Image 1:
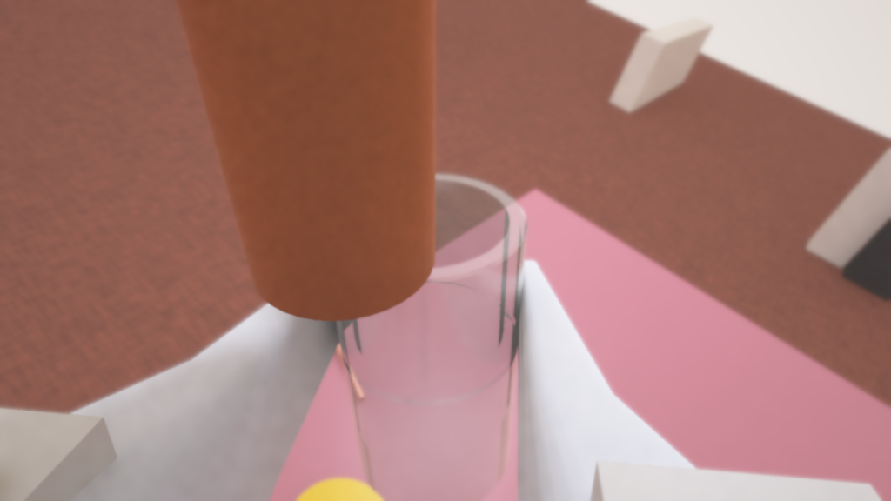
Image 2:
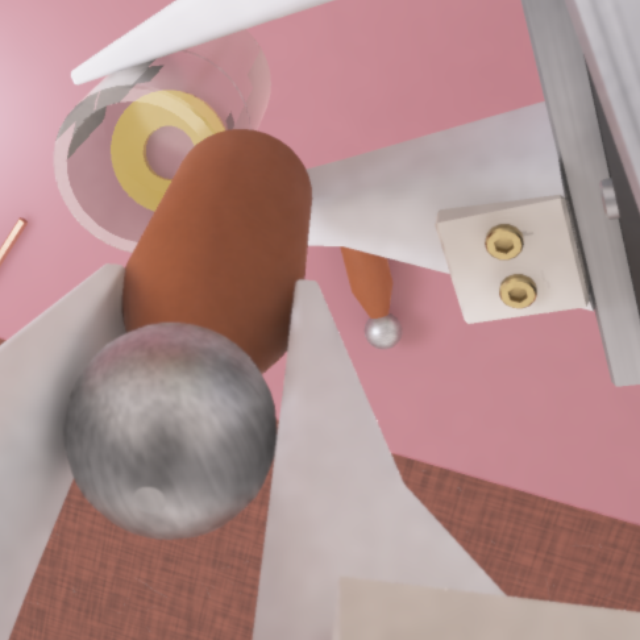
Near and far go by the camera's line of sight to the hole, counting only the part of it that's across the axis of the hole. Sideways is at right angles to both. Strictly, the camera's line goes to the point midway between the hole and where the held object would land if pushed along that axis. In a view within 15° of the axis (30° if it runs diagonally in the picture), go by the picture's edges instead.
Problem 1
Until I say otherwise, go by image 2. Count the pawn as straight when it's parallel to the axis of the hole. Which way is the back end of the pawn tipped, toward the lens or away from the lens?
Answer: Toward the lens
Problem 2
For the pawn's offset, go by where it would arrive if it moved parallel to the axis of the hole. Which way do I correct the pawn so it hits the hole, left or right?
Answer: left
